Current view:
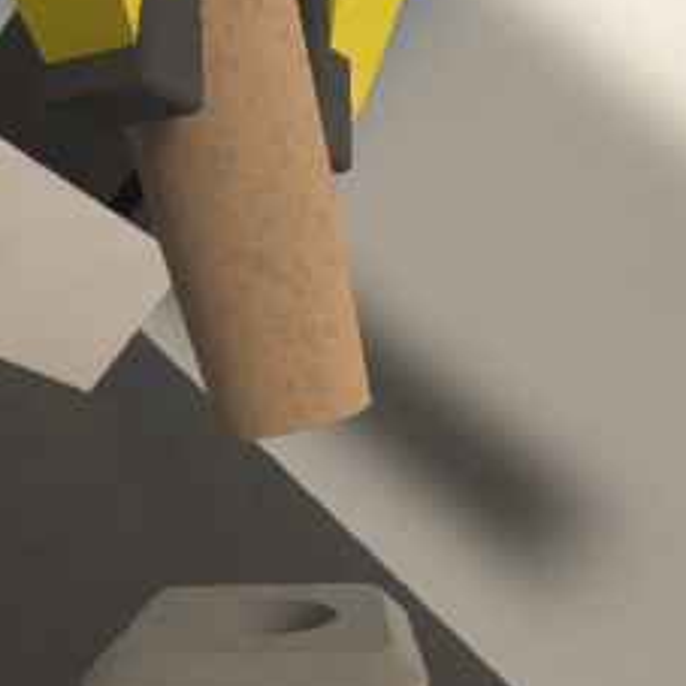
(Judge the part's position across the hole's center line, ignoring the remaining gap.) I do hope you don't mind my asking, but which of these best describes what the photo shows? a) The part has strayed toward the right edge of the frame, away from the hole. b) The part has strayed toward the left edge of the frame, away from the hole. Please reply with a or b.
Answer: a

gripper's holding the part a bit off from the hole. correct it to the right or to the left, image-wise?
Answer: to the left

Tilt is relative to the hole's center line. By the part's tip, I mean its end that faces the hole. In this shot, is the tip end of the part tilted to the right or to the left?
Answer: It's tilted to the right.

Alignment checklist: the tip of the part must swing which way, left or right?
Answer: left

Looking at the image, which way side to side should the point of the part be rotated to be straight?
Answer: Left

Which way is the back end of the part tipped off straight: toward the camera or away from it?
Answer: The back end is tipped toward the camera.

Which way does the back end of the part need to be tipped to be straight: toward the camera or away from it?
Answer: The back end needs to be tipped away from the camera.

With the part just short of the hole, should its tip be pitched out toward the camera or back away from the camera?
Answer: Out toward the camera
